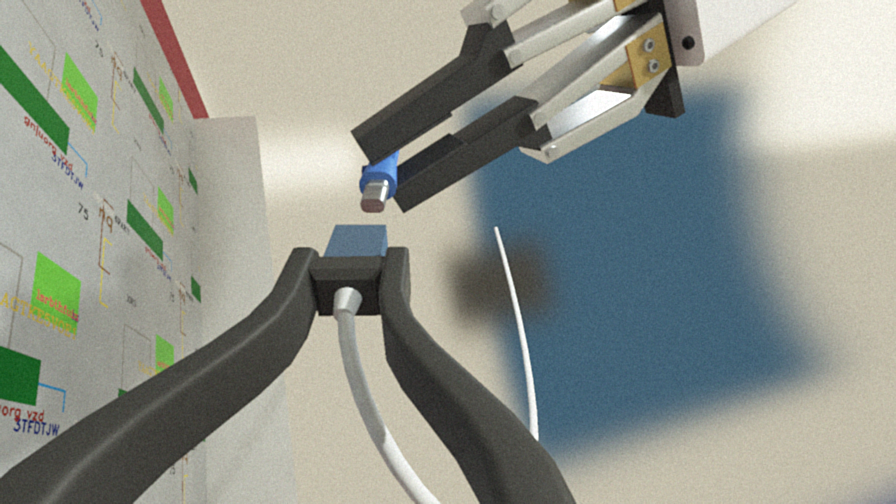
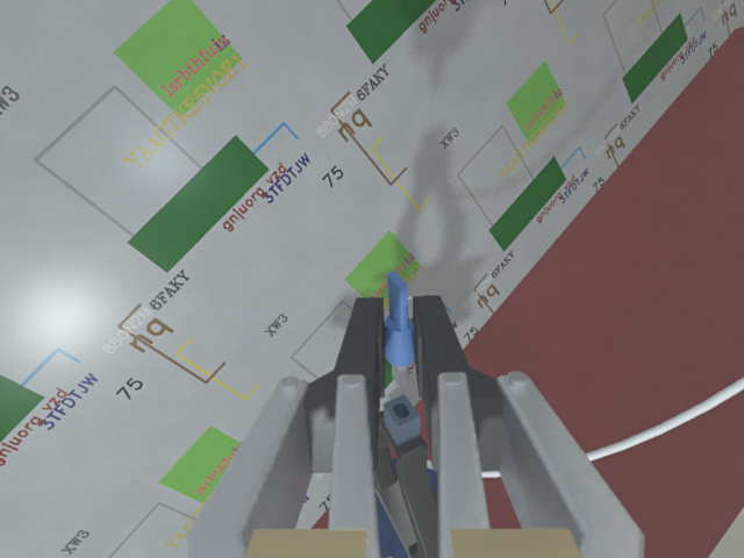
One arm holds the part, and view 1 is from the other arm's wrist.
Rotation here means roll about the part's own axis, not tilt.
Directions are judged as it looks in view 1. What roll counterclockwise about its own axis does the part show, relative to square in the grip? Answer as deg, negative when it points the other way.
-28
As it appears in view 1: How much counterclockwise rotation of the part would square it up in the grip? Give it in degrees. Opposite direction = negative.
+28
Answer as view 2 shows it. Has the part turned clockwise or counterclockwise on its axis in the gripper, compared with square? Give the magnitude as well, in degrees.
28° counterclockwise
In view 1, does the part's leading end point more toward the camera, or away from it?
Toward
